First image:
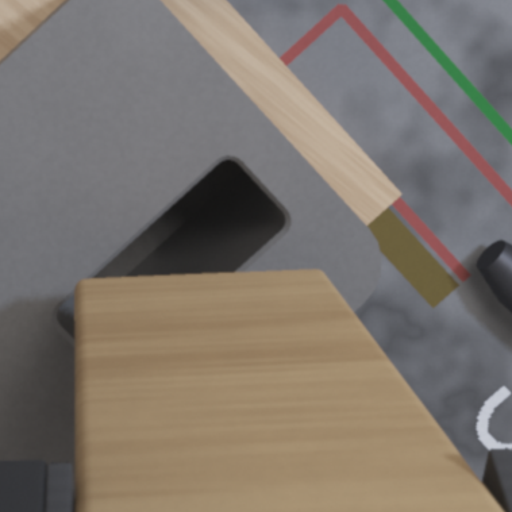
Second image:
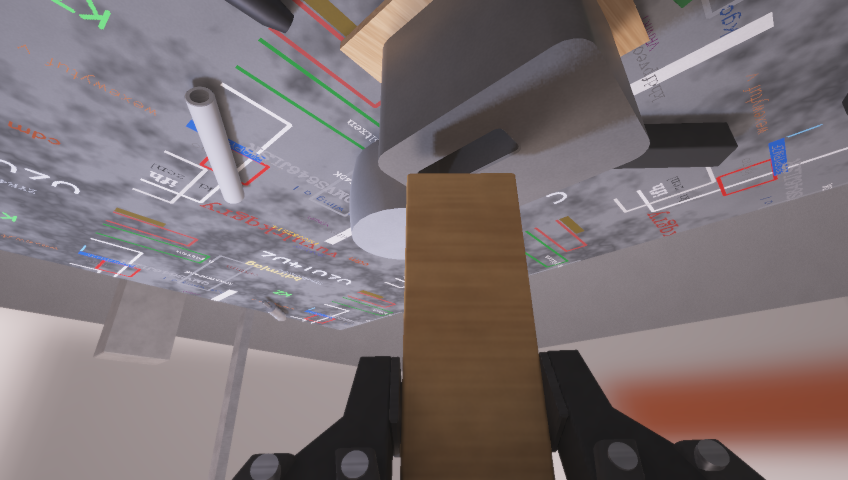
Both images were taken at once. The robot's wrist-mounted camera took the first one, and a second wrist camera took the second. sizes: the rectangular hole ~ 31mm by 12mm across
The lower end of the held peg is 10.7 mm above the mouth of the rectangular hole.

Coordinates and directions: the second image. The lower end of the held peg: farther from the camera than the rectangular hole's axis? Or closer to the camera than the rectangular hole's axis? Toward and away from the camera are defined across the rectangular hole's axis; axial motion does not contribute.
Closer

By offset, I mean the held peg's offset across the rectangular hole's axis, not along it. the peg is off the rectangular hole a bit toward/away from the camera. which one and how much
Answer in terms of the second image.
toward, 3.7 mm

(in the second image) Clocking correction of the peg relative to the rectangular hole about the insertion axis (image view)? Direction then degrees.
CCW 41 deg

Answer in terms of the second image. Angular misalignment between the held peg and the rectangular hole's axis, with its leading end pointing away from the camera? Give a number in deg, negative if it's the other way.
1

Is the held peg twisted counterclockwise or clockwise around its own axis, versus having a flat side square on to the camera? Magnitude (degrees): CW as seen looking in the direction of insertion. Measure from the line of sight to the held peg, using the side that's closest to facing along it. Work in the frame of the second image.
6 degrees clockwise

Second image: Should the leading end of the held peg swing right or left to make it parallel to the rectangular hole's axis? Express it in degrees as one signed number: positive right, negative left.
-1

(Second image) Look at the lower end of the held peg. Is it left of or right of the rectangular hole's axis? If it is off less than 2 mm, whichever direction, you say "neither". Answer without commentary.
Left
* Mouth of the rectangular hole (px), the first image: (171, 269)
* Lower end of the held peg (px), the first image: (201, 318)
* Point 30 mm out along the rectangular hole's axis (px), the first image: (188, 343)
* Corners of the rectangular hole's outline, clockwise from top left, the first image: (50, 316), (229, 154), (292, 222), (113, 382)
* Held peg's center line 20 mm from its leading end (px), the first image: (222, 378)
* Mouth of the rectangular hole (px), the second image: (466, 162)
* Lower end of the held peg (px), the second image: (459, 185)
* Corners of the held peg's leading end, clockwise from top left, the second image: (406, 173), (516, 173), (508, 196), (408, 196)
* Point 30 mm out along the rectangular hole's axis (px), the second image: (473, 250)
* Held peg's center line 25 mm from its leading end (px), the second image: (463, 264)
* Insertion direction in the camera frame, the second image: [-0.01, -0.89, 0.45]
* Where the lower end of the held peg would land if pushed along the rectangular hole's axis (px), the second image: (457, 155)
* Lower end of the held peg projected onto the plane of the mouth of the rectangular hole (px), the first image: (194, 294)

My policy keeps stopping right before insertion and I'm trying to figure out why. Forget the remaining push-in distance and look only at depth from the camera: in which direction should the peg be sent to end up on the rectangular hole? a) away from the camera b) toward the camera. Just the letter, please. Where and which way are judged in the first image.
b
